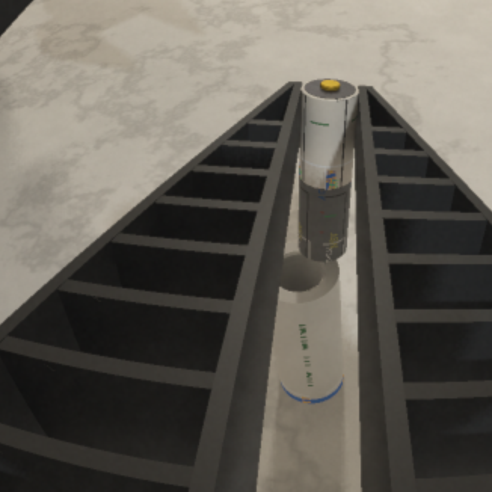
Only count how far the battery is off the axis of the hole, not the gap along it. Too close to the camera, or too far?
Too far.
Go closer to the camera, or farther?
Closer.
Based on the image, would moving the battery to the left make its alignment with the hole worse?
No
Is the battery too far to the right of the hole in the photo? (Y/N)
Y
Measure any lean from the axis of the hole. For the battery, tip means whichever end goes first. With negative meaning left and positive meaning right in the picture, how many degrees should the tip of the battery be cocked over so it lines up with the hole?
5°
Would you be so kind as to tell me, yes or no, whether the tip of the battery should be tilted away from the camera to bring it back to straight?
Yes
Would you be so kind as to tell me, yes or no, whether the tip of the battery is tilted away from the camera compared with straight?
No
